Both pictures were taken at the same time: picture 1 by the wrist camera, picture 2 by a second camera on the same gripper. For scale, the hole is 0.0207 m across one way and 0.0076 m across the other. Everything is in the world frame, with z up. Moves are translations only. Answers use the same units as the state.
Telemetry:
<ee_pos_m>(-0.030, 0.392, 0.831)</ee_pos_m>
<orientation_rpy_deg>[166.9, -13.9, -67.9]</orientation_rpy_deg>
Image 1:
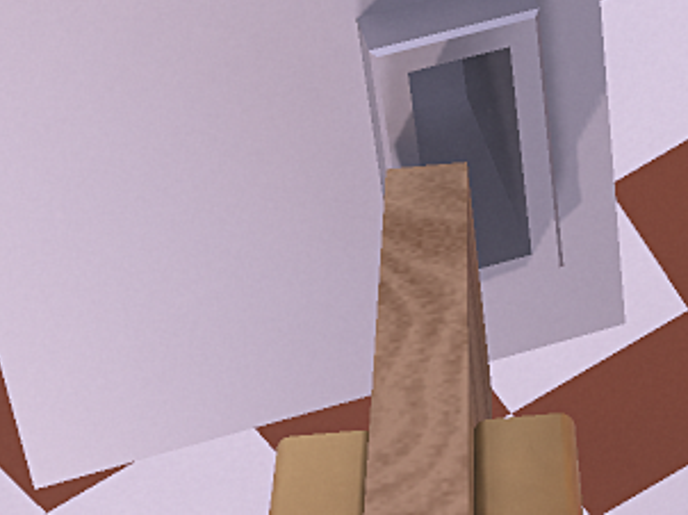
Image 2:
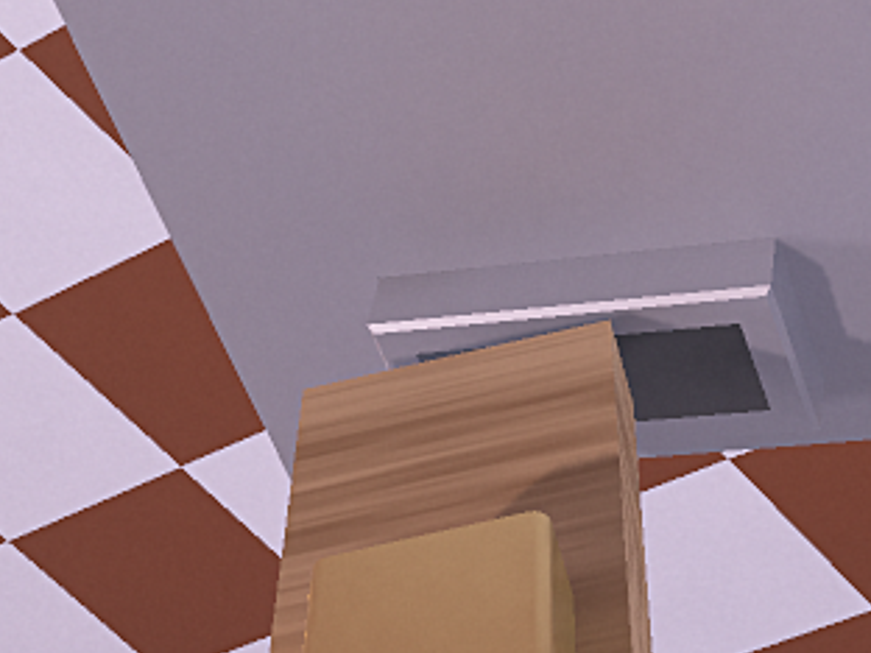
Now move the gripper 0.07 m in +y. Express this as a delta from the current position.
(0.000, 0.070, 0.000)

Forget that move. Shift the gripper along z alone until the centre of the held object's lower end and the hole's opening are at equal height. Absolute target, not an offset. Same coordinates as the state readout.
(-0.030, 0.392, 0.827)

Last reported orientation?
[166.9, -13.9, -67.9]
